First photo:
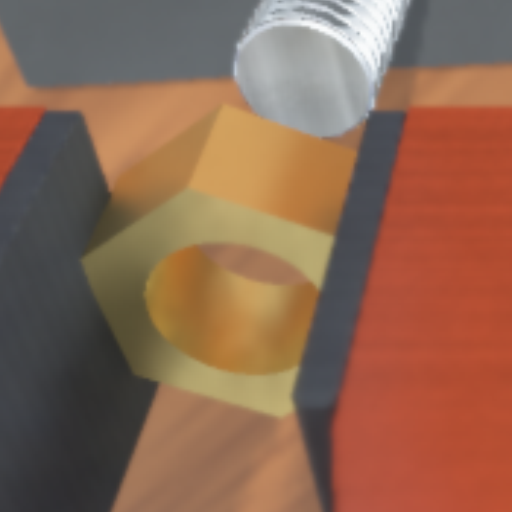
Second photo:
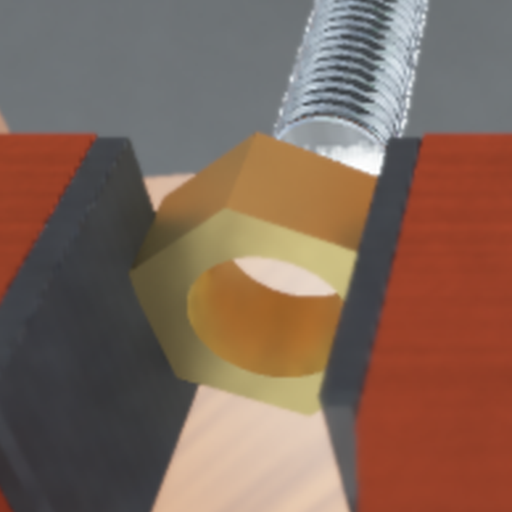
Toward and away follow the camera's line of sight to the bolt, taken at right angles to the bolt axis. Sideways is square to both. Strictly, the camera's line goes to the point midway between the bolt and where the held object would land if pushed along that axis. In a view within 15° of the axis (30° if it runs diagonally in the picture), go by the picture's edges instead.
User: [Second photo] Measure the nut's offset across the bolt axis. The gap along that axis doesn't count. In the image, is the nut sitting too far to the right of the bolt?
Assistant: No

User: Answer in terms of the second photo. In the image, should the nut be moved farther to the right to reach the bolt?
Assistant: Yes

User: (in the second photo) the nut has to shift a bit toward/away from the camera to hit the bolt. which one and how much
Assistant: away, 3 mm

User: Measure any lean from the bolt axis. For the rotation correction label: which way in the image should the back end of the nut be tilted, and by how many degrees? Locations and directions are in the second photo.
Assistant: Right, 2°

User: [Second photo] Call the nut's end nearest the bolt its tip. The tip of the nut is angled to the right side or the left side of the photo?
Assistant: It is angled to the right side.
